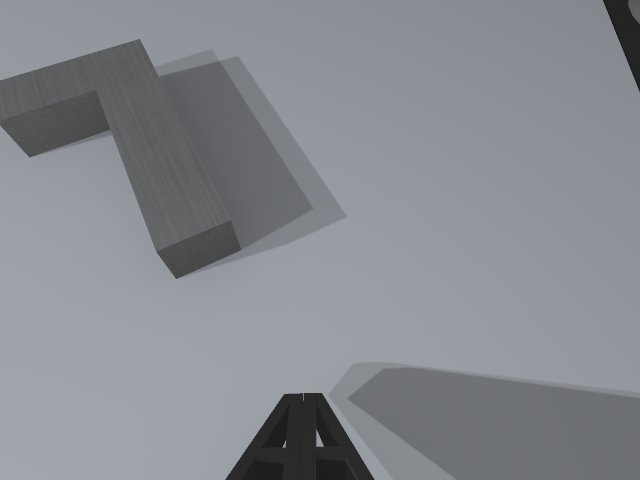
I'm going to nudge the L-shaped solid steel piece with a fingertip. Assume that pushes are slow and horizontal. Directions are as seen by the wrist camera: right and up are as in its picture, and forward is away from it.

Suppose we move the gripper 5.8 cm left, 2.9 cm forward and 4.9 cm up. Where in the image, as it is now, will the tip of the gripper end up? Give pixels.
(118, 204)

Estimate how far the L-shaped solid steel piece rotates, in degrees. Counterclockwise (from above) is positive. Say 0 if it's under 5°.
-12

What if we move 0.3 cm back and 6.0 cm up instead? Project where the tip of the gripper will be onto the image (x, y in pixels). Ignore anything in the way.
(303, 146)

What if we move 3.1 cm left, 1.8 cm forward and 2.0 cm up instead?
(195, 306)
